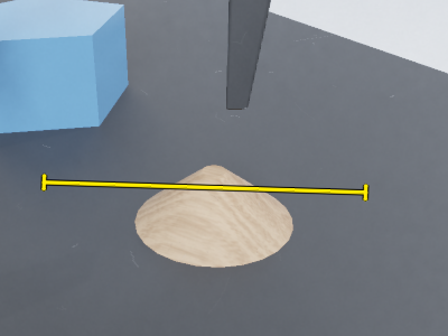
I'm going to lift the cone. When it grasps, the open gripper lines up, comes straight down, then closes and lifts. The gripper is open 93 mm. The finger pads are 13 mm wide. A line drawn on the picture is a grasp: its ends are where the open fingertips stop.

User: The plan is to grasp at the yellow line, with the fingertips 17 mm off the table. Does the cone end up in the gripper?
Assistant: No.
